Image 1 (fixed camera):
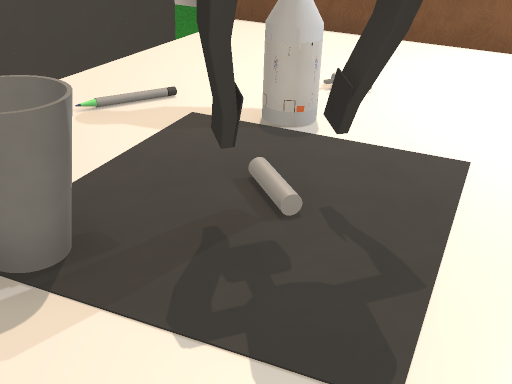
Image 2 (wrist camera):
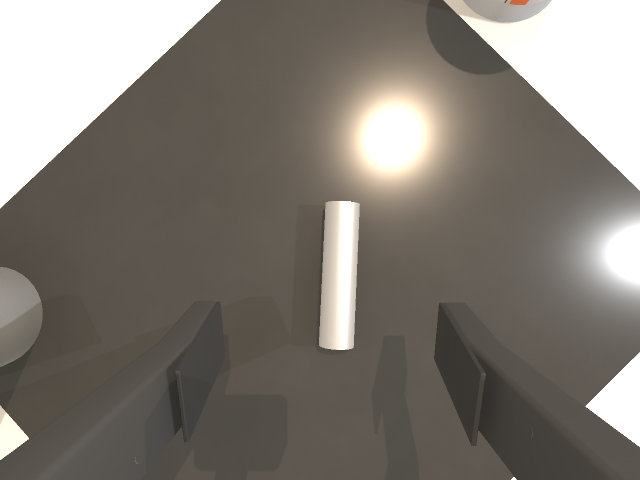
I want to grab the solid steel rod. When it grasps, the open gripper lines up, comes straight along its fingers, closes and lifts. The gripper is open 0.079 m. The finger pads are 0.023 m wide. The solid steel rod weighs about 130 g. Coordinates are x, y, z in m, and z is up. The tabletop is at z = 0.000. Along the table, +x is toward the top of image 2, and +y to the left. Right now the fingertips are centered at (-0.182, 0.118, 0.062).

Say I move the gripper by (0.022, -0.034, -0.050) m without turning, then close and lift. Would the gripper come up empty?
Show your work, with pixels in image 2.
Open fingertips: (317, 267) and (476, 267)
Their height above the table: 0.012 m
Way in: clear.
The fingers overlap it by 0.010 m from their tips.
Width at the pads: 0.018 m
Once gripped, the pads press on it about 15° from head-on.
Weight: about 130 g
Center of mass: (339, 274)
The pads can hold that.
Answer: No
